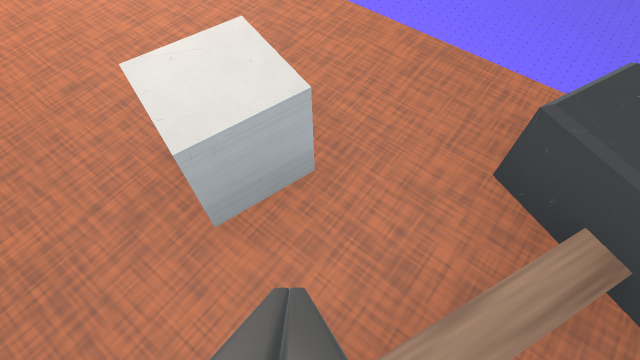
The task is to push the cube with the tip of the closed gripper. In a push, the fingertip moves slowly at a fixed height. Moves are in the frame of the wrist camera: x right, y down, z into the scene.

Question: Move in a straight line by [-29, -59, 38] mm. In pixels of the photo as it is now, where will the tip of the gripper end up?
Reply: [225, 116]

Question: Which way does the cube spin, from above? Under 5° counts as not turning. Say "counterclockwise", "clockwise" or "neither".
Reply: neither
